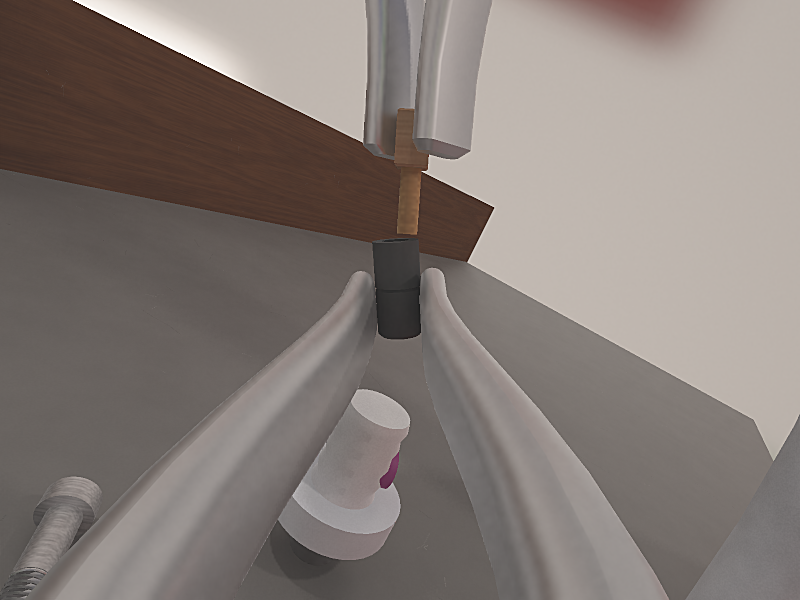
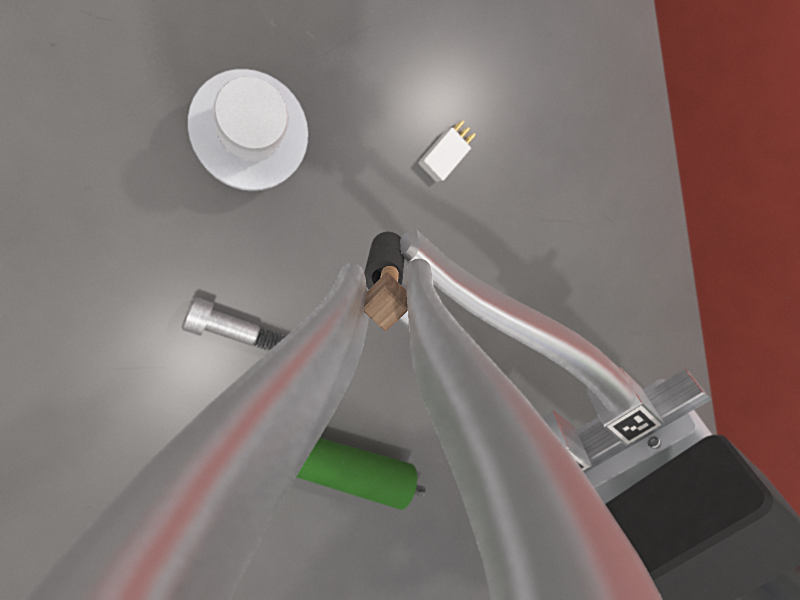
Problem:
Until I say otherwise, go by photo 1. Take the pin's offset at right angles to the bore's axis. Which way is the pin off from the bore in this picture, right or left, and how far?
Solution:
Right, 2.9 mm
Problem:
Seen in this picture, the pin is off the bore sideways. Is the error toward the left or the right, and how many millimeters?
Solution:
Toward the right, 2.9 mm
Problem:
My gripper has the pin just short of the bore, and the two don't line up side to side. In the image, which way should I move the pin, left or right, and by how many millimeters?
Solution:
Left, 2.9 mm
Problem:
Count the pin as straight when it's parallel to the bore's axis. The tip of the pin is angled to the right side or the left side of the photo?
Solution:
It is angled to the left side.
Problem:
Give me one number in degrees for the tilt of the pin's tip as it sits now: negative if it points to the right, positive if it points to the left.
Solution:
+7°
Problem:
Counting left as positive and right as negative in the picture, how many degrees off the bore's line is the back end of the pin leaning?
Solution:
-7°
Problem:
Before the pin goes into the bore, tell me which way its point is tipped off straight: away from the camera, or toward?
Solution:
Toward
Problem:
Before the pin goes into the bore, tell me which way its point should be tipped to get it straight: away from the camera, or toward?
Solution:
Away
